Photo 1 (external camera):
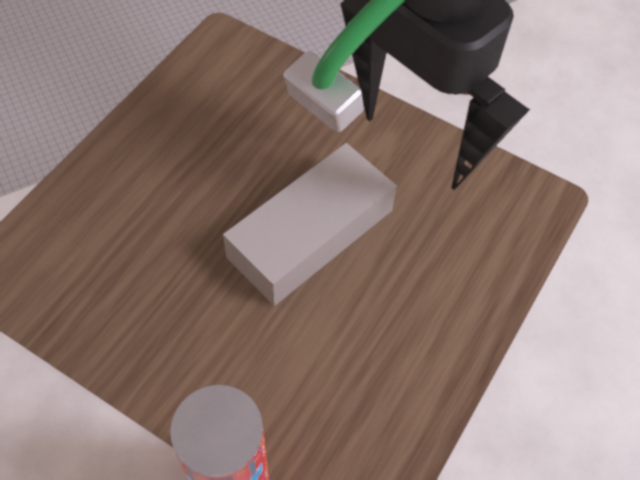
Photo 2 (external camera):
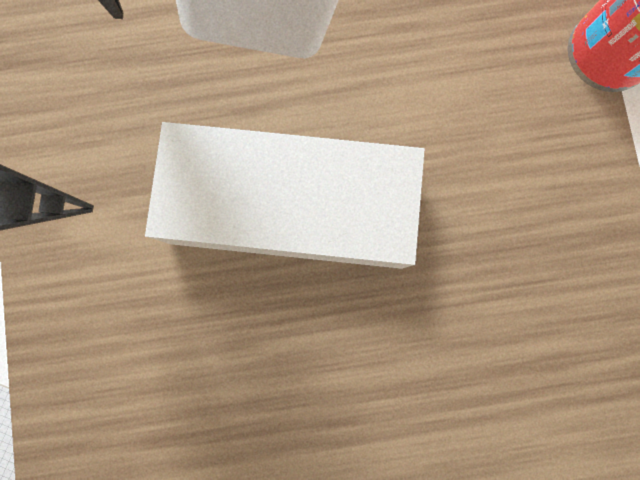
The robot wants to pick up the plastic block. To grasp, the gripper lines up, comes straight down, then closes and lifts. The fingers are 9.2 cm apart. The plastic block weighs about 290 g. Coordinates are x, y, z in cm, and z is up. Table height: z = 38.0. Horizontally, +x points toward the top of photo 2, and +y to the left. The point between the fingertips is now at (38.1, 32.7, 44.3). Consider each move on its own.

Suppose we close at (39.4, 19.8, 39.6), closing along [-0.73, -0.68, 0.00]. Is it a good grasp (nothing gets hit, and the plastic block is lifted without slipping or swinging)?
No.

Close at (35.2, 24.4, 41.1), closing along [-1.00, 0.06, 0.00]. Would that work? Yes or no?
Yes

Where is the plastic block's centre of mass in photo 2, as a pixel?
(288, 199)

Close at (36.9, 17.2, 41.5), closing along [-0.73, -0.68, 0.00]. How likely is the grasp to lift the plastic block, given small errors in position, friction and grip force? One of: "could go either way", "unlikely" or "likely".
unlikely

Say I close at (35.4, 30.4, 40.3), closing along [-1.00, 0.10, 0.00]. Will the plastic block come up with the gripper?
Yes.

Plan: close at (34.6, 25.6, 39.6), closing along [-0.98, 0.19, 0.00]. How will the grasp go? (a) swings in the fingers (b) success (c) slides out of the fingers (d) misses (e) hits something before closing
b

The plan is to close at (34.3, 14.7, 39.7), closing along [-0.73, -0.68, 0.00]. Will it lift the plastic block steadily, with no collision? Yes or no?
No

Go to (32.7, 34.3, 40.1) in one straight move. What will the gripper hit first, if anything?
Nothing

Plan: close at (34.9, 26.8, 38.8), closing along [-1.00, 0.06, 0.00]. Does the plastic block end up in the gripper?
Yes.

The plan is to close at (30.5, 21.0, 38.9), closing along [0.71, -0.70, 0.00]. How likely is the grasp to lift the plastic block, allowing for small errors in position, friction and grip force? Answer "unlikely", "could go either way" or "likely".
unlikely

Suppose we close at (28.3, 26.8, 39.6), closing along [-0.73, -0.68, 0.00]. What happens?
A finger hits the plastic block on the way in.

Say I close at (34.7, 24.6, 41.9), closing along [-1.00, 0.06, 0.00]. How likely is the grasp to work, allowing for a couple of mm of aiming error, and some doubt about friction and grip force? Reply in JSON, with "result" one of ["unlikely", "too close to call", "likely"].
{"result": "too close to call"}

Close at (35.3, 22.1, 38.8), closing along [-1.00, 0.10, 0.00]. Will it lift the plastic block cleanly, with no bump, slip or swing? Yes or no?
Yes

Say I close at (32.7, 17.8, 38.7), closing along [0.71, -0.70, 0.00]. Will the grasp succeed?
No.
